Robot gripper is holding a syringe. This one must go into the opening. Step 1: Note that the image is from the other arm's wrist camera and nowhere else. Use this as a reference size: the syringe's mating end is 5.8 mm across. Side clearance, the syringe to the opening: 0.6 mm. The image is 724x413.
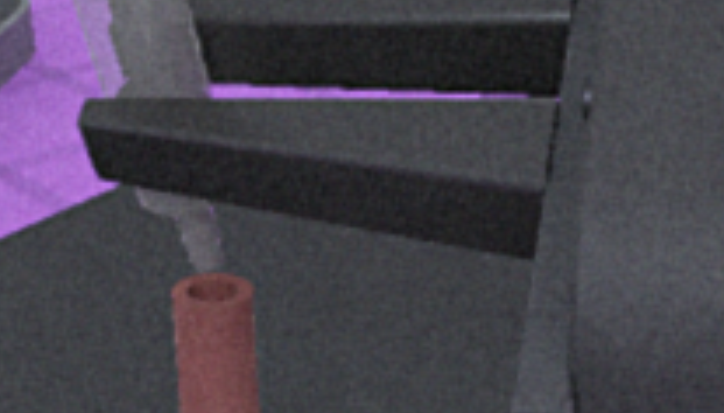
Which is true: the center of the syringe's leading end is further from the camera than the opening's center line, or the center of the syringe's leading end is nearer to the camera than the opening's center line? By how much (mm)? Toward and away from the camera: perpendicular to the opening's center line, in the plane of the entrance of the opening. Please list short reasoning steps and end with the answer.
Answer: Lower end at (207, 260), opening at (212, 290)
Gap along the axis ≈ 1.0 mm
Pushed straight in, it lands at (208, 266)
Its miss has a component of 24.2 px further from the camera
Scale that way ≈ 3.05 px/mm
Offset = 24.2 / 3.05 = 7.9 mm
Final answer: 7.9 mm further
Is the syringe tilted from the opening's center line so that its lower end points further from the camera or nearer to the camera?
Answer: Further
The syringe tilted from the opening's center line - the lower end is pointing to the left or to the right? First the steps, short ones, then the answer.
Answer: Lower end at (207, 260)
30 mm back along its center line: (160, 99)
If it were straight, that would be at (194, 55)
The difference has a component of 37.1 px to the left
At about 7.56 px/mm, that's 37.1 / 7.56 = 4.9 mm
Its top leans asin(4.9 / 30) = 9° that way, so its lower end points to the right
Final answer: Right
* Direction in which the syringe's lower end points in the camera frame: [0.09, 0.53, 0.84]
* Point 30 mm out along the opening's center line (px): (199, 83)
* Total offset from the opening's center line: 7.9 mm
